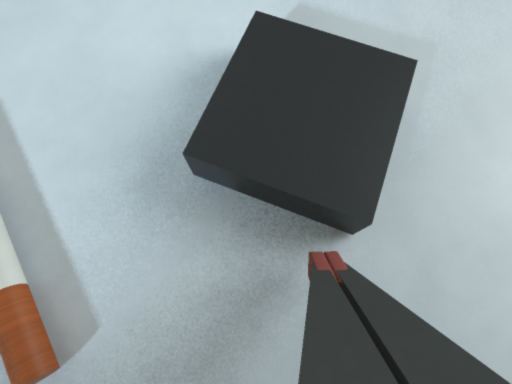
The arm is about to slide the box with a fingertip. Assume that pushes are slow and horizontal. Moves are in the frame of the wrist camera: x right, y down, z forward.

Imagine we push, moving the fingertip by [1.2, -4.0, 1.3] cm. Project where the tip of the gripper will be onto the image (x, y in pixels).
[340, 175]

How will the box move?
It slides, and turns counterclockwise by about 15° (seen from above).

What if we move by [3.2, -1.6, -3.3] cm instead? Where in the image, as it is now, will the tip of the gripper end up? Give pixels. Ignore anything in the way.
[439, 239]
